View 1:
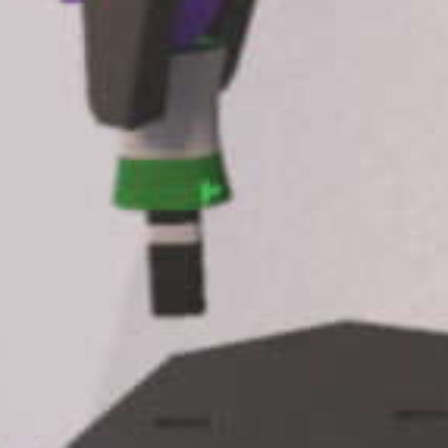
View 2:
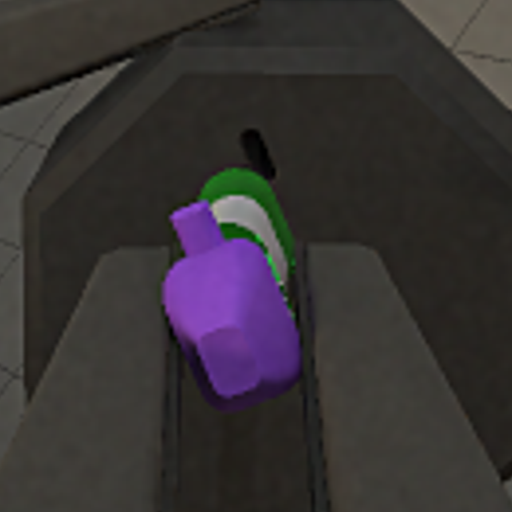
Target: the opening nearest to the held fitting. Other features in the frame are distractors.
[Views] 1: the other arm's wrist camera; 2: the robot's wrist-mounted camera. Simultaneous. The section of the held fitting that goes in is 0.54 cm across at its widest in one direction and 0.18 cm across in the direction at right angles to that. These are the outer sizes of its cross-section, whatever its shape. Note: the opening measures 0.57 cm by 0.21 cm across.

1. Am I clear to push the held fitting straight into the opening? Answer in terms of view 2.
Yes. It's lined up and straight, so guide it straight in.
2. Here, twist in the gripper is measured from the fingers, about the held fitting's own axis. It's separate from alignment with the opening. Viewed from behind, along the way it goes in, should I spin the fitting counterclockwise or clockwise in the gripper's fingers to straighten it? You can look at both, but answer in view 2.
clockwise
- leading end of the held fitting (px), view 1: [178, 313]
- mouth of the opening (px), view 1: [185, 421]
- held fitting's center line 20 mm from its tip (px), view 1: [168, 115]
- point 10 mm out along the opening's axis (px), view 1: [180, 327]
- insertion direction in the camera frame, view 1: [0.02, 0.97, 0.23]
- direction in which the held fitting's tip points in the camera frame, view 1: [0.02, 0.97, 0.23]
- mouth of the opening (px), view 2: [258, 157]
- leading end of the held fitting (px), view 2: [253, 190]
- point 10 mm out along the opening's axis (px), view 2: [254, 187]
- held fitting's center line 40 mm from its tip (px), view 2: [229, 356]
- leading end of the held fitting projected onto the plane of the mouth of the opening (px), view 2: [258, 156]
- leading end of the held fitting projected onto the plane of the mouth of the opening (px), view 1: [184, 421]
